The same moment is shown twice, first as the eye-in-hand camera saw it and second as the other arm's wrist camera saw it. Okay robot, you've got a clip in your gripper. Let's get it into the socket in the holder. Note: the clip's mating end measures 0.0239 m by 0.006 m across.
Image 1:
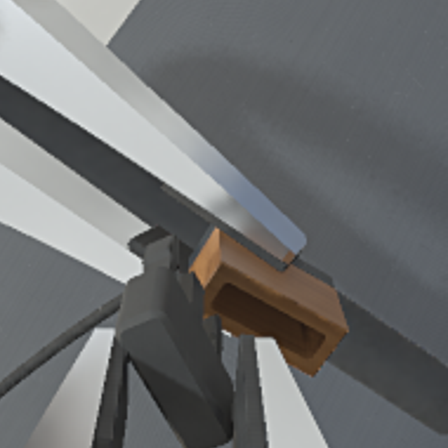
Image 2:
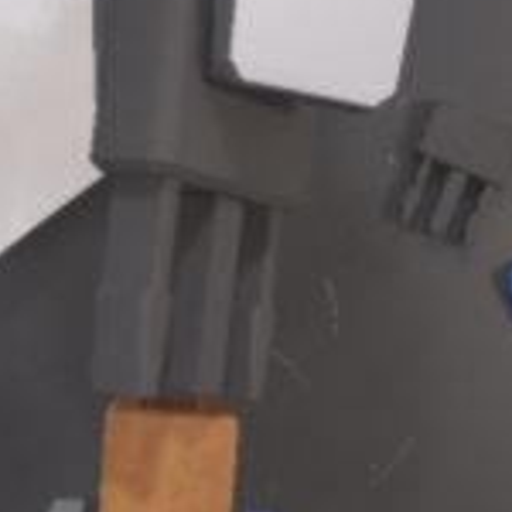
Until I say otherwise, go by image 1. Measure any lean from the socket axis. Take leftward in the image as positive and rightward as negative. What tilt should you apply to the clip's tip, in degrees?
2°

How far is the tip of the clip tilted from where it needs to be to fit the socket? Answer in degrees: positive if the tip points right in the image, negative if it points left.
+2°

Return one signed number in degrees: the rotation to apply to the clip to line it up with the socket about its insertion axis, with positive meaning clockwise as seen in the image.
-34

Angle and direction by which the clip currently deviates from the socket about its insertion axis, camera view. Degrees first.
34° clockwise

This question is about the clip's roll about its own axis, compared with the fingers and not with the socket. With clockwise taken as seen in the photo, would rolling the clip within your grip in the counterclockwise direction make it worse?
Yes

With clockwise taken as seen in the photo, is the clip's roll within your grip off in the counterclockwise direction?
Yes

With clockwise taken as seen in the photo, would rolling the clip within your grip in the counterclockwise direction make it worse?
Yes

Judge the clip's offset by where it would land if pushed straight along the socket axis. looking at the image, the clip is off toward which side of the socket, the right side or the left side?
the left side

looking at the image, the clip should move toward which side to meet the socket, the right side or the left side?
the right side

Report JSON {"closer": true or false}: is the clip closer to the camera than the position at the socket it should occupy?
{"closer": true}

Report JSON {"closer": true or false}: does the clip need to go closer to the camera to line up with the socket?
{"closer": false}

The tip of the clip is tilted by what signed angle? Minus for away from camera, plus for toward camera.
+2°

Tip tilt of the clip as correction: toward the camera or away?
As correction, the tip should be tilted 2° away from the camera.
